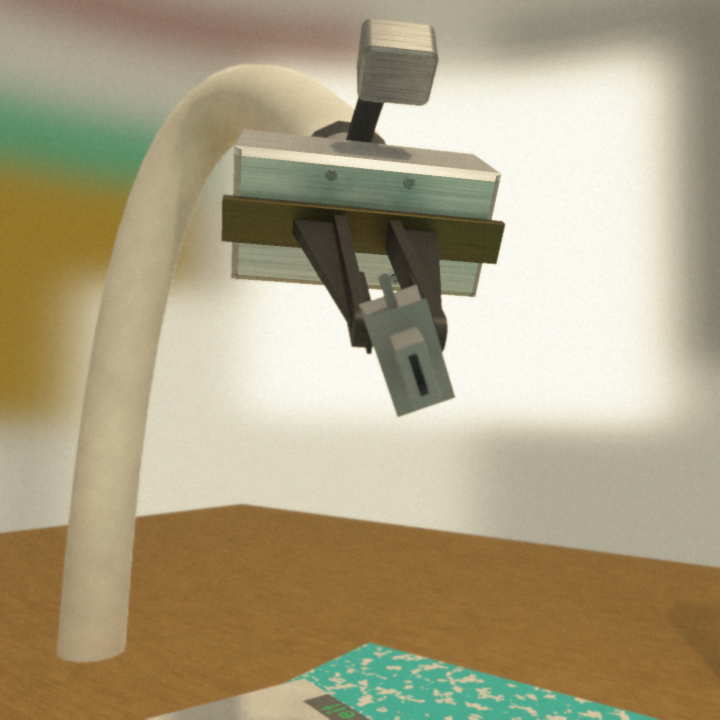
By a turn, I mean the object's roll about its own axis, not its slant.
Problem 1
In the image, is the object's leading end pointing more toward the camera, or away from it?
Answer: toward
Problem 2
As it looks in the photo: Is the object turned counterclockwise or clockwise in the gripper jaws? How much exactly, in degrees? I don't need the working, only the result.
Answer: counterclockwise, 24 deg
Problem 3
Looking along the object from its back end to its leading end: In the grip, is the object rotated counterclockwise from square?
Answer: no
